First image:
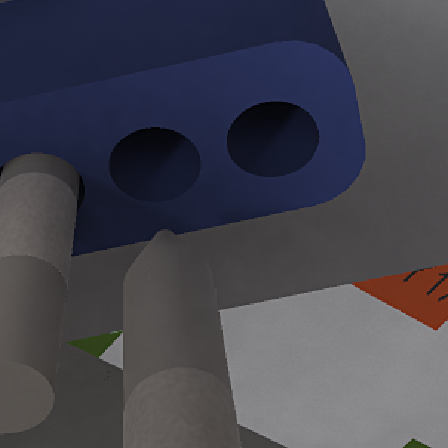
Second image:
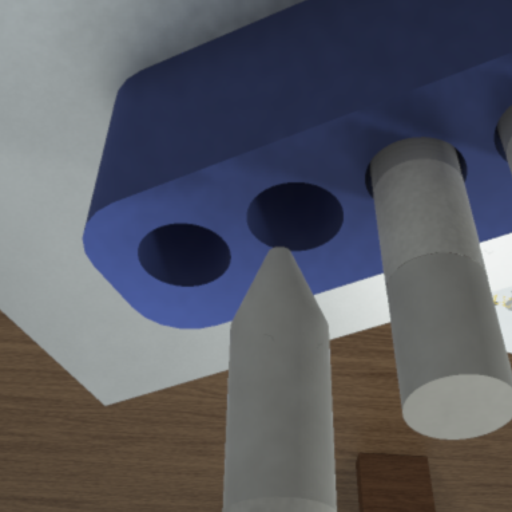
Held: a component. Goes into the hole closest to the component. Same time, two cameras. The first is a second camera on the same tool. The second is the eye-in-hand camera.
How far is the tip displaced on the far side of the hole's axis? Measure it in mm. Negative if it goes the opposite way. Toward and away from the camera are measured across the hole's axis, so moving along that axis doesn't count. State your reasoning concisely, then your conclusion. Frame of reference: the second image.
The second image: tip at (279, 253), hole at (295, 217)
The first image: tip at (164, 238), hole at (154, 165)
Let g be the gap along the axis, d the offset away from the second image's camera, and s the offset to the right in the second image
s ≈ -2.2 mm
In the second image it looks 4.4 mm out along the axis: 0.71 g + 0.71 d + 0.01 s = 4.4
In the first image it looks 9.9 mm out along the axis: 0.62 g - 0.77 d - 0.14 s = 9.9
Solving: g = 10.4 mm, d = -4.1 mm
So: -4.1
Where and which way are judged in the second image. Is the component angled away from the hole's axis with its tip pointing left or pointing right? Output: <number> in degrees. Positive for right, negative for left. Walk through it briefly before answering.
Tip at (279, 253)
20 mm back along its center line: (279, 404)
If it were straight, that would be at (280, 389)
The difference has a component of 1.5 px left
At about 9.03 px/mm, that's 1.5 / 9.03 = 0.2 mm
Its tail end leans asin(0.2 / 20) = 1° that way, so its tip points right
So: 1
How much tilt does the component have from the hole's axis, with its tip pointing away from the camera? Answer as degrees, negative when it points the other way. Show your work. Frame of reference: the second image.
If it were straight, the component would be seen about 47° from end-on
It's seen about 57° from end-on
Its tail end leans 57 - 47 = 10° away from the camera, so its tip points towards the camera
So: -10
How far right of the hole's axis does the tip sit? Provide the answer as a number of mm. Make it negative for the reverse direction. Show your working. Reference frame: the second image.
Tip at (279, 253), hole at (295, 217)
Gap along the axis ≈ 10.4 mm
Pushed straight in, it lands at (279, 197)
Its miss has a component of 15.5 px left
Scale that way ≈ 7.22 px/mm
Offset = 15.5 / 7.22 = 2.1 mm
So: -2.1
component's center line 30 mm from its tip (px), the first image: (178, 401)
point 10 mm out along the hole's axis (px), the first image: (154, 212)
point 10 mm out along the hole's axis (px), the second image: (296, 272)
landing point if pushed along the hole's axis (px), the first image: (164, 188)
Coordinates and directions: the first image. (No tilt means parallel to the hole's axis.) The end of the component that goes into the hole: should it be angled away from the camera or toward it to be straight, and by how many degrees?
Toward the camera, 9°
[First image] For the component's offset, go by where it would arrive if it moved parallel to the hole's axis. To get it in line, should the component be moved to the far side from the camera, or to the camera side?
To the camera side, 4.4 mm.
